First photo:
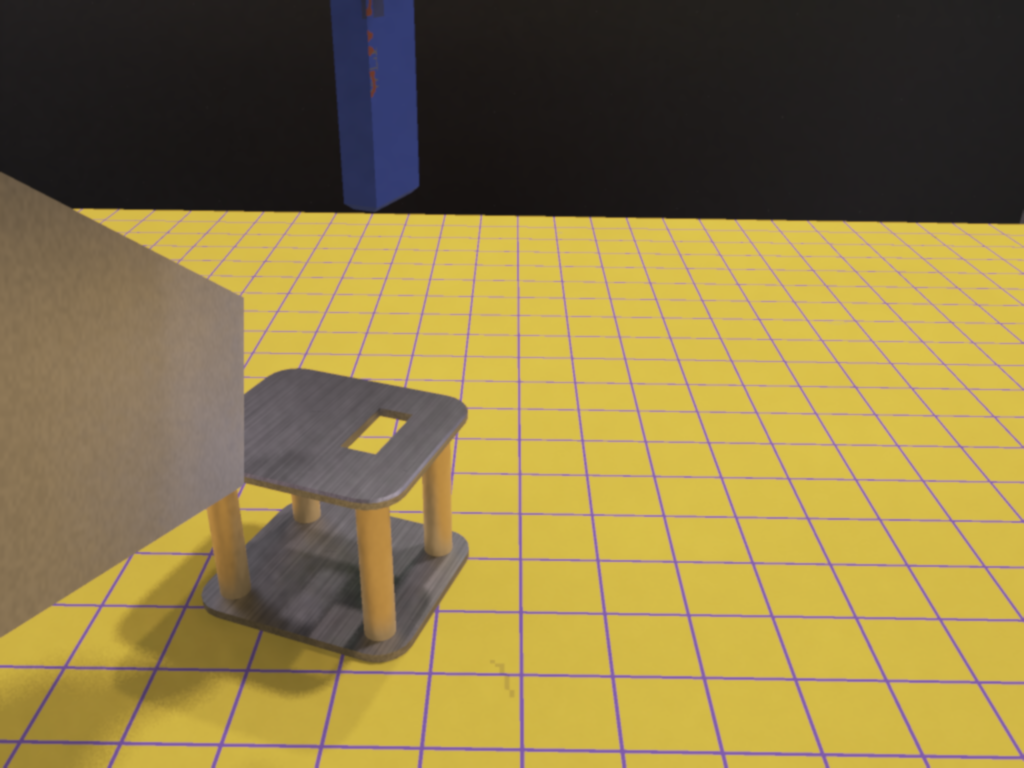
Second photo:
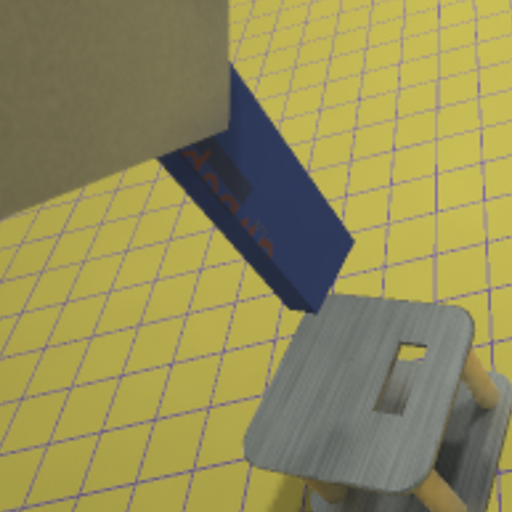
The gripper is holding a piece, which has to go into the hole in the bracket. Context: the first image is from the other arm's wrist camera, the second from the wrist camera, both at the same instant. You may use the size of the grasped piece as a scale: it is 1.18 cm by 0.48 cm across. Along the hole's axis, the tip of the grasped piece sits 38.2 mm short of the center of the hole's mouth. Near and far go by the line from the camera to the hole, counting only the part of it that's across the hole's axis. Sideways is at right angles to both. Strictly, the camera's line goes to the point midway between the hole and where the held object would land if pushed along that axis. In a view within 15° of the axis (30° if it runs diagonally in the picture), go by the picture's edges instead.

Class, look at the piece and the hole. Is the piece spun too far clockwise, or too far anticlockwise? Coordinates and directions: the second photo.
clockwise

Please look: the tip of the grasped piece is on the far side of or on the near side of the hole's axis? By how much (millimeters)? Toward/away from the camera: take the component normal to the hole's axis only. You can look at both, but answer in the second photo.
near side, 5.0 mm

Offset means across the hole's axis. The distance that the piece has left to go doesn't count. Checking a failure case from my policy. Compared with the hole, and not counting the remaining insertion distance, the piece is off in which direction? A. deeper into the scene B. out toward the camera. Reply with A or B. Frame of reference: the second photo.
B

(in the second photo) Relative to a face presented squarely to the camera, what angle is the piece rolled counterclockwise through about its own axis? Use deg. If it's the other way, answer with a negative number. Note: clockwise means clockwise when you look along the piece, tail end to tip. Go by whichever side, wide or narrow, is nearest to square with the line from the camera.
32
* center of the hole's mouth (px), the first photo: x=377, y=430
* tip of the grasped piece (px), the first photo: x=383, y=200
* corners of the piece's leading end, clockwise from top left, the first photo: x=353, y=208, x=391, y=190, x=411, y=192, x=374, y=211
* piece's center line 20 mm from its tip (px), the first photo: x=375, y=43
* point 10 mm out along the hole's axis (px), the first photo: x=374, y=373
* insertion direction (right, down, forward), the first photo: [-0.02, 0.89, 0.45]
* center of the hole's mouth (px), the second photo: x=401, y=377
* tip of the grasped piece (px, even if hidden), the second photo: x=325, y=277
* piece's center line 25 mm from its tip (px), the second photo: x=240, y=168
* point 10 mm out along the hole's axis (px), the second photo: x=380, y=350
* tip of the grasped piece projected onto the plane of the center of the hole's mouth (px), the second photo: x=416, y=394
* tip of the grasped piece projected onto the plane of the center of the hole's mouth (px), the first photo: x=395, y=443
